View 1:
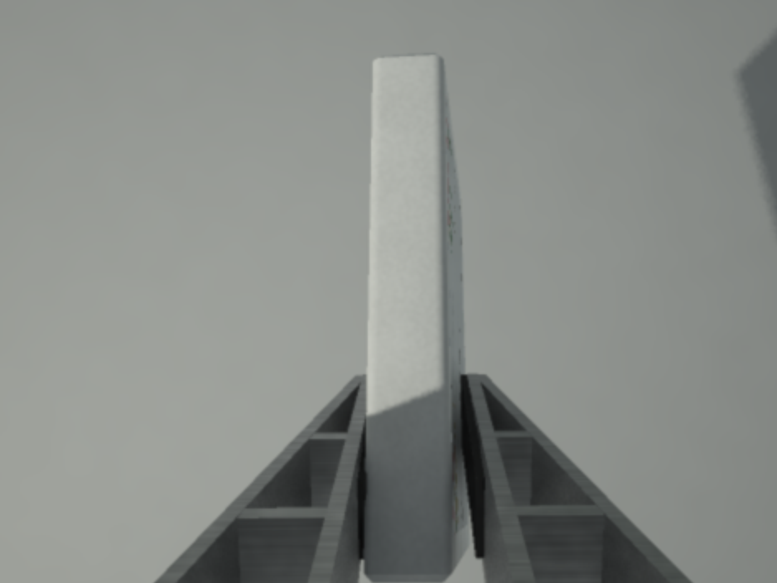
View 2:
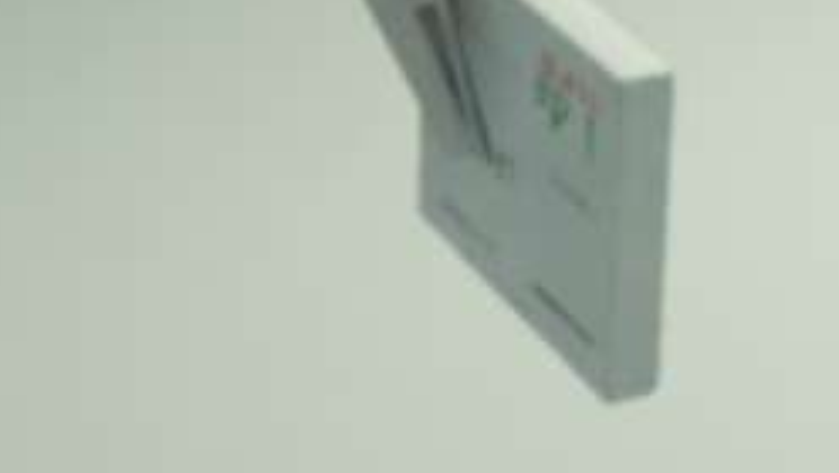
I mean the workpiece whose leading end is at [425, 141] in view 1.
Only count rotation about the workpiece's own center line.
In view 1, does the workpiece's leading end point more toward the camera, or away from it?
away
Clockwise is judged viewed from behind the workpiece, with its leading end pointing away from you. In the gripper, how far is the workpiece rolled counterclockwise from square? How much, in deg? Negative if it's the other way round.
6
